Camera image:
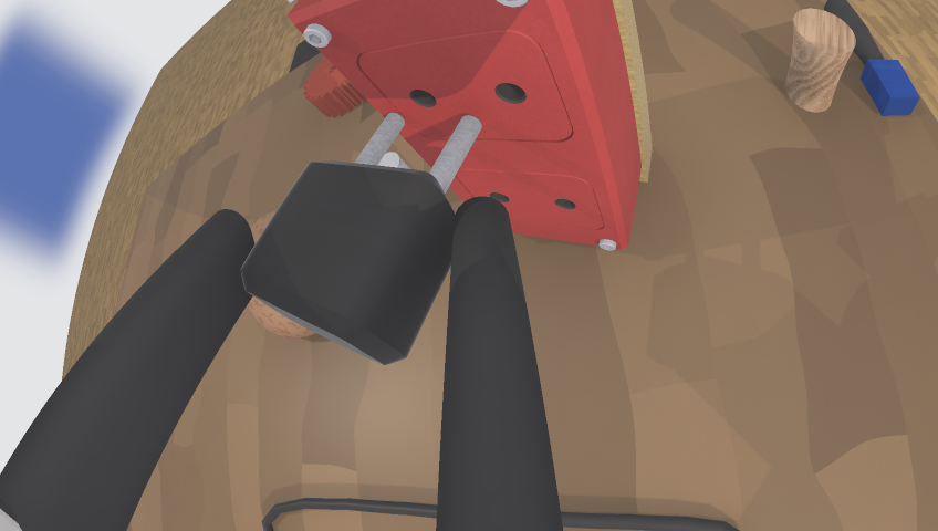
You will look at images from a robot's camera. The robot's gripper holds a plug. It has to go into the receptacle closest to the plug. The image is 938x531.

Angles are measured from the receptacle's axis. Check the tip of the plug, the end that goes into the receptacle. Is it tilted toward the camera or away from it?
Away from it
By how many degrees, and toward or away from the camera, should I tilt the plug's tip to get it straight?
6 degrees, toward the camera.
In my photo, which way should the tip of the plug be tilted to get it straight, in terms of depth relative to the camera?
Toward the camera
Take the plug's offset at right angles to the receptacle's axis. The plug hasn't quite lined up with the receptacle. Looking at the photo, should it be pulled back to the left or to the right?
It should be pulled back to the right.
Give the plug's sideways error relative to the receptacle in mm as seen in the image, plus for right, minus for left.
-3.9 mm
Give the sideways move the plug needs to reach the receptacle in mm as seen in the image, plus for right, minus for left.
+3.9 mm
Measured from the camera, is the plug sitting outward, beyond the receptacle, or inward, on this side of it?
Outward
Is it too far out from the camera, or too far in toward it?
Too far out from the camera, 11.0 mm.
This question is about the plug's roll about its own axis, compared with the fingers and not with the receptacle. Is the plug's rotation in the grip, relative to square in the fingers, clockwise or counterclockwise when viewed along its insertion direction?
Counterclockwise
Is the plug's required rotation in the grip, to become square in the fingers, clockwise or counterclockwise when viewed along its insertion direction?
Clockwise
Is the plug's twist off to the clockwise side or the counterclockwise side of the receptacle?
clockwise
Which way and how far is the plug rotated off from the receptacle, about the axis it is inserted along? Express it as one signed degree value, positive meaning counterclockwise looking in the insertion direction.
-4°
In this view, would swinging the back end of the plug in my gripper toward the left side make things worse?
Yes
